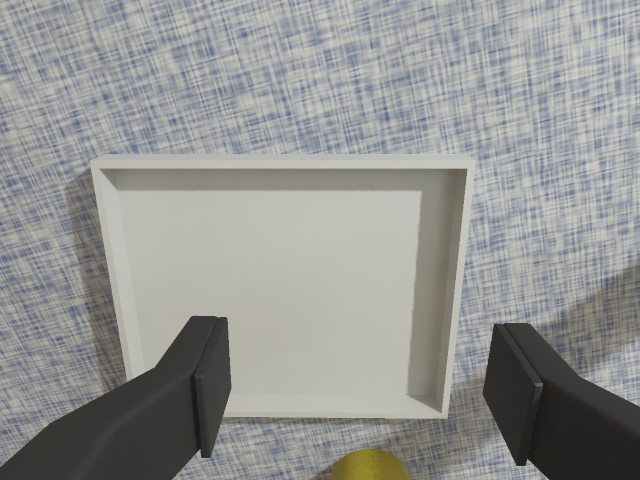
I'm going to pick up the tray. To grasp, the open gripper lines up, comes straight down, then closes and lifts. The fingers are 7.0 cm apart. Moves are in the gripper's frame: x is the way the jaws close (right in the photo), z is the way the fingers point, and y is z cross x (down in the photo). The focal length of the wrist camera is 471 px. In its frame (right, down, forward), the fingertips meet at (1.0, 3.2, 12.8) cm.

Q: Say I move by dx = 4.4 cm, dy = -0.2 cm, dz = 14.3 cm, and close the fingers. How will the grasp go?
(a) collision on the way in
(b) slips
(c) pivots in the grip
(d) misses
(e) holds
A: e
